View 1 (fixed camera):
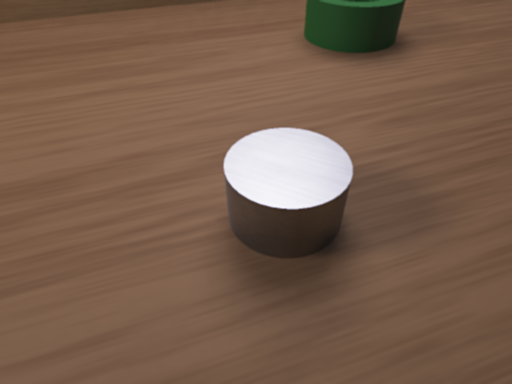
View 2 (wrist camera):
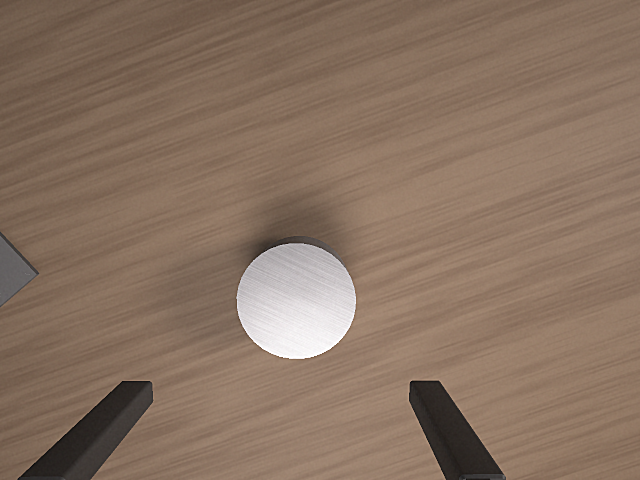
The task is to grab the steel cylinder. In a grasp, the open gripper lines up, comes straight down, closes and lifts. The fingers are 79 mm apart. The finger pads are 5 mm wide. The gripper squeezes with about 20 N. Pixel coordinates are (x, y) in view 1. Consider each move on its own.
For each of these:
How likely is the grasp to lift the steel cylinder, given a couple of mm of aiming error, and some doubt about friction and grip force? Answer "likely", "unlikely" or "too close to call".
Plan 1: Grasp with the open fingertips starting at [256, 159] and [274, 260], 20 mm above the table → unlikely
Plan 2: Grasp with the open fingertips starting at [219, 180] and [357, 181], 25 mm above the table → likely
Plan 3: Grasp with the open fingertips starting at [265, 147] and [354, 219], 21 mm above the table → too close to call
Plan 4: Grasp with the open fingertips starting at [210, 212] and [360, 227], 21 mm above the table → unlikely
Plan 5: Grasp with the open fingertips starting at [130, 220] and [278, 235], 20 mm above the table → unlikely
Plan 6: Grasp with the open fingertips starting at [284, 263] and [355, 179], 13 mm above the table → unlikely
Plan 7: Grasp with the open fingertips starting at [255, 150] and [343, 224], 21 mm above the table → likely
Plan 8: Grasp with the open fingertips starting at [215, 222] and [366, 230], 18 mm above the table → unlikely
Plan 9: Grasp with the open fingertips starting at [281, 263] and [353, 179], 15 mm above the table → unlikely
